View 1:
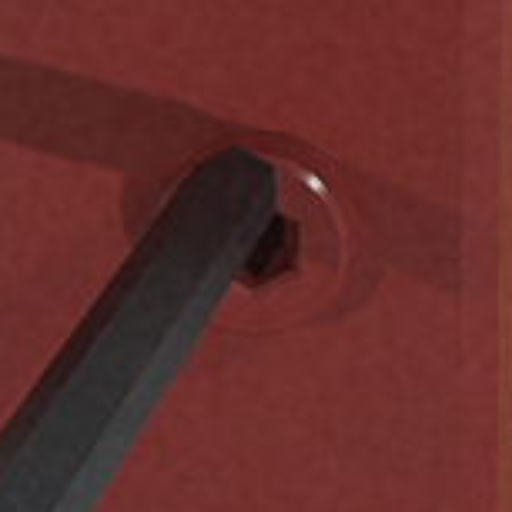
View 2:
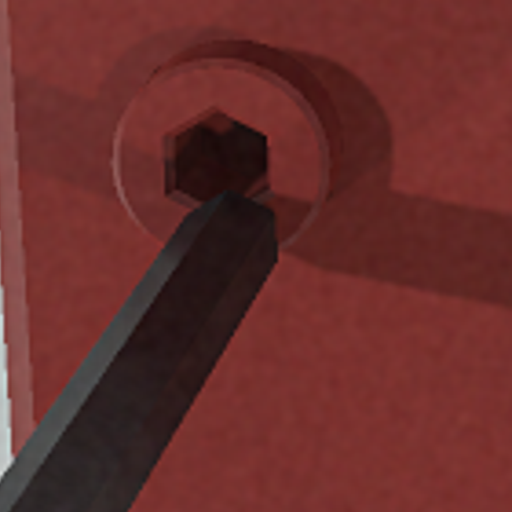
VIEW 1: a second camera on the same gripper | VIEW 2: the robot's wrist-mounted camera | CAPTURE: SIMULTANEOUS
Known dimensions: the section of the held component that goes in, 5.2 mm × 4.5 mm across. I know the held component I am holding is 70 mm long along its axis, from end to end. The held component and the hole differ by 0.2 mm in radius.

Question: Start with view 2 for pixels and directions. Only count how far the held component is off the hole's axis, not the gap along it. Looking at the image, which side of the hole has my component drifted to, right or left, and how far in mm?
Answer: Right, 0.6 mm
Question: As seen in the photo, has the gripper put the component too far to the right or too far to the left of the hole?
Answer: It has put it too far to the right.
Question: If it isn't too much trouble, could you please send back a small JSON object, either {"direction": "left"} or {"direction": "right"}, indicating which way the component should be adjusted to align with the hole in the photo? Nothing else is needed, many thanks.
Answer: {"direction": "left"}
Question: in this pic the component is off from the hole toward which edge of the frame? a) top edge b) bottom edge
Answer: b
